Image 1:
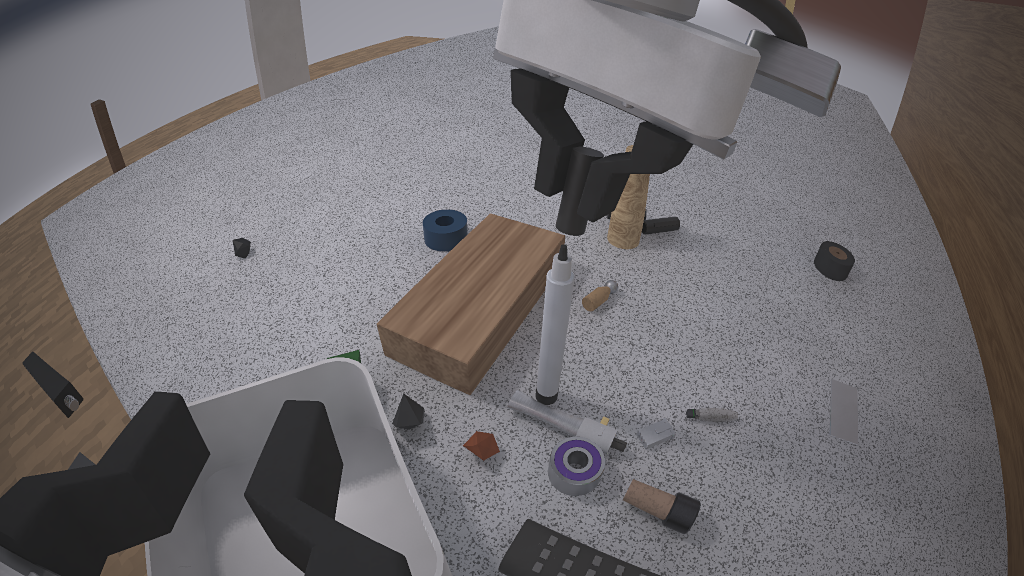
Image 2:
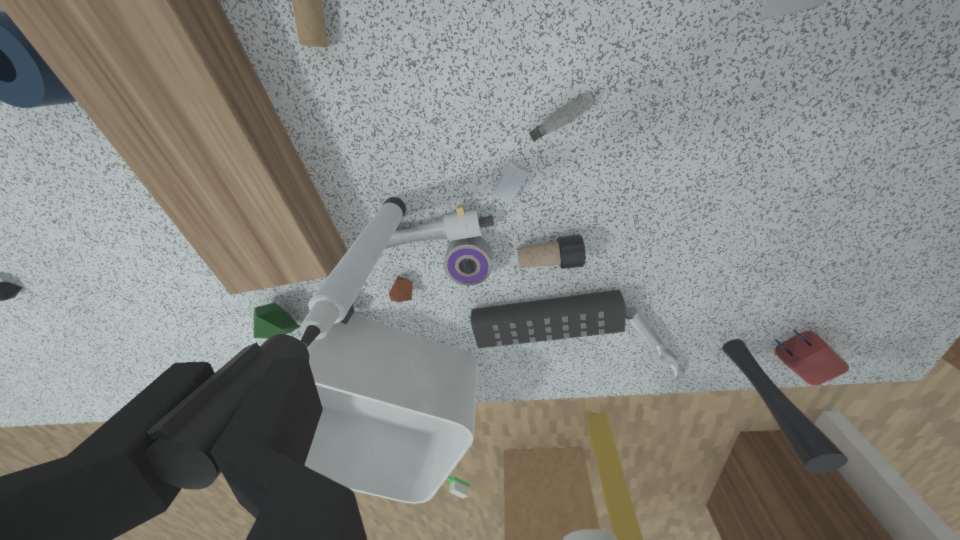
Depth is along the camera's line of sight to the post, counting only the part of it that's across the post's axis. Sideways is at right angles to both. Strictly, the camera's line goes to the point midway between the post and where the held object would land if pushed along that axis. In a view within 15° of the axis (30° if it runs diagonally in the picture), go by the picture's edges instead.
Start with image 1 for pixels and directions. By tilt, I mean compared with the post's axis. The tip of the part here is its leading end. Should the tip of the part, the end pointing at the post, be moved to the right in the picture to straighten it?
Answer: Yes
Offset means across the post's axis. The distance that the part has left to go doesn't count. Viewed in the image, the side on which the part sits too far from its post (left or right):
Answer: Right
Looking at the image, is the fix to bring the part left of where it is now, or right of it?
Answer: The fix is to bring it left.
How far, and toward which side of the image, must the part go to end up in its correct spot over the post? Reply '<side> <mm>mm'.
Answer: left 2.0mm
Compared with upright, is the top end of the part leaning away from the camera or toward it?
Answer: away
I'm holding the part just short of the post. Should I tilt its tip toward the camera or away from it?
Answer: Away from the camera.
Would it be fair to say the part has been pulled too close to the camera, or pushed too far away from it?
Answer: pushed
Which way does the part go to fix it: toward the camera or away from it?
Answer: Toward the camera, 3.6 mm.
